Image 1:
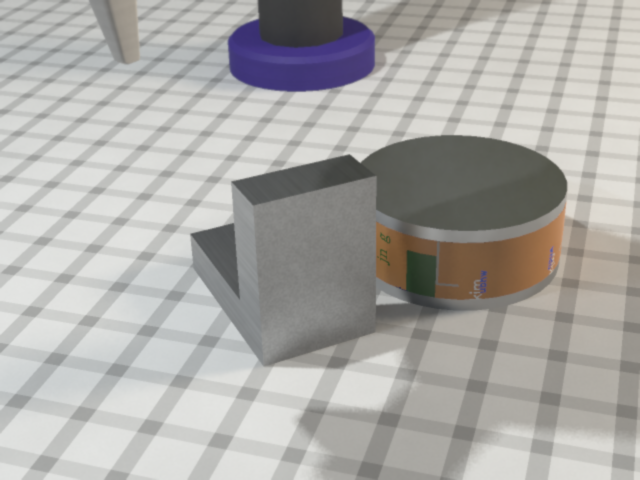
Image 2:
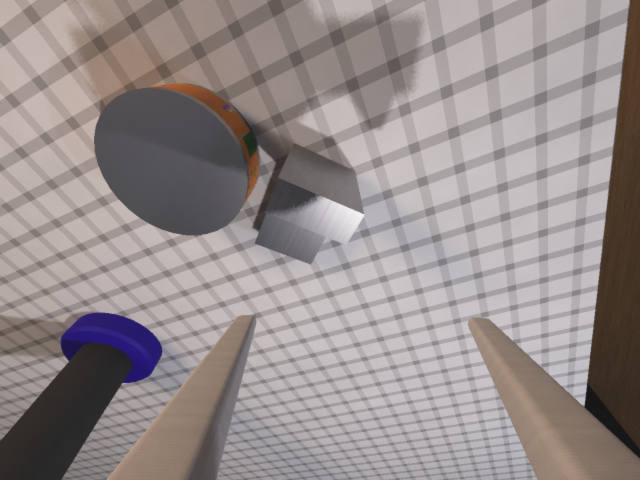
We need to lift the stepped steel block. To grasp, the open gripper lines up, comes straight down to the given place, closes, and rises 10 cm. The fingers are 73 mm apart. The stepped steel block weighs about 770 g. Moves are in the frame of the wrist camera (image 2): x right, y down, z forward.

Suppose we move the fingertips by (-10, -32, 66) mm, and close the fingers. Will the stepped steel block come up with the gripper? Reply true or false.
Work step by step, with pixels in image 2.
Open fingertips: (265, 232) and (391, 232)
Their height above the table: 49 mm
Way in: clear.
The fingers overlap it by 14 mm from their tips.
They only catch its edge, so the first finger pushes it aside.
Answer: false
